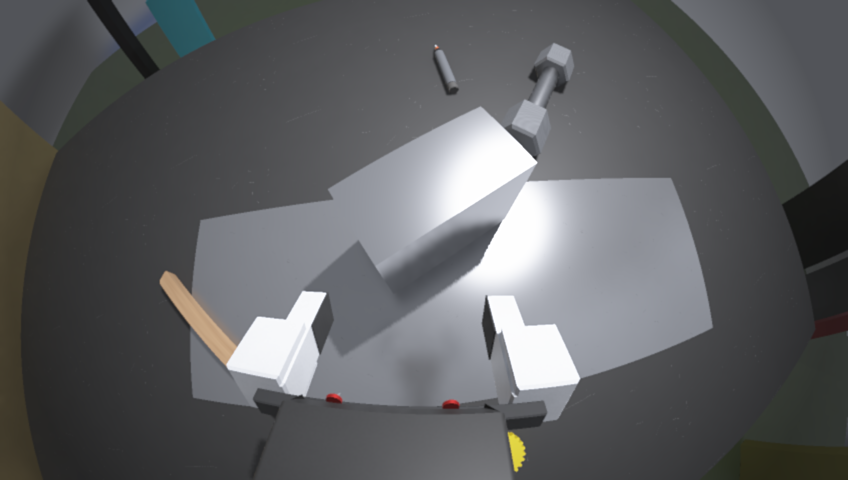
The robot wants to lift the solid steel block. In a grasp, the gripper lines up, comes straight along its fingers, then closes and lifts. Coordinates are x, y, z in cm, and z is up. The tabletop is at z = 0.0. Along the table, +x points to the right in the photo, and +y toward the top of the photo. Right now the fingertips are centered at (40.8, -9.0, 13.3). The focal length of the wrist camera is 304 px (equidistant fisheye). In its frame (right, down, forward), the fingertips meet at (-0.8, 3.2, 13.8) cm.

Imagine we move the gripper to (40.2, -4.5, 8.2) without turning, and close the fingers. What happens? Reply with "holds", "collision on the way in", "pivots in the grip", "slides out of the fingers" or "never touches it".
slides out of the fingers

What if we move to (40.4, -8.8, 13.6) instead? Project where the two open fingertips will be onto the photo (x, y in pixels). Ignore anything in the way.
(321, 300) and (475, 304)

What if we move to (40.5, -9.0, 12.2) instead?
(331, 308) and (472, 312)
